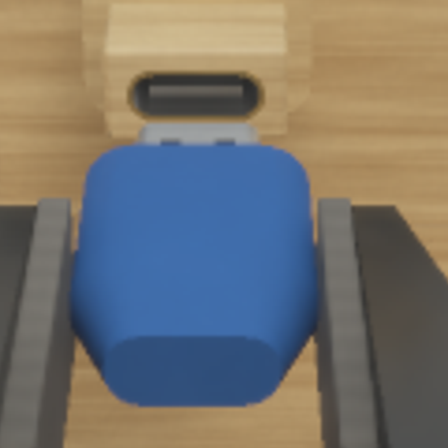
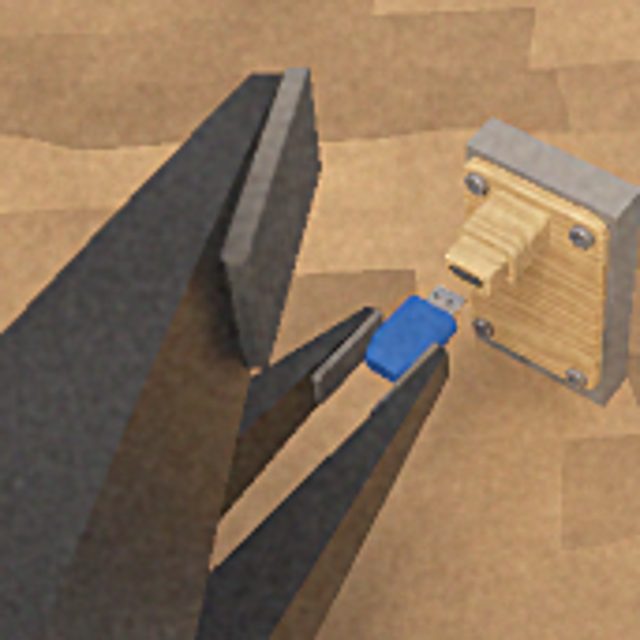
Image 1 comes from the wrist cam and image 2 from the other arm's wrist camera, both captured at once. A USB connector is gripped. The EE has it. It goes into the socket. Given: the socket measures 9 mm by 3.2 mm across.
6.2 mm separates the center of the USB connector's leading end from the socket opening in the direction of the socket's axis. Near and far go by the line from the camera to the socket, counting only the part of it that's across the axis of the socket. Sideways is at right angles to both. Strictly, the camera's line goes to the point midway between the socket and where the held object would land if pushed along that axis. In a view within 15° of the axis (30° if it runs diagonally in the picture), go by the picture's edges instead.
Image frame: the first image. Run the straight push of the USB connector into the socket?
Yes. It's lined up and straight, so guide it straight in.
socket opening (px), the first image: (196, 95)
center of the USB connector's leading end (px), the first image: (198, 137)
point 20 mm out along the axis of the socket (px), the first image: (191, 243)
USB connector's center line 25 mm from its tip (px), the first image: (193, 348)
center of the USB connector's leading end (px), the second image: (451, 293)
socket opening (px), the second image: (466, 276)
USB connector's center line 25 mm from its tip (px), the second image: (386, 364)
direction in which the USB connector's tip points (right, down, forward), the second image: [0.54, -0.57, 0.62]
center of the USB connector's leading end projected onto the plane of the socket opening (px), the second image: (467, 276)
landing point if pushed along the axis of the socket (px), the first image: (199, 96)
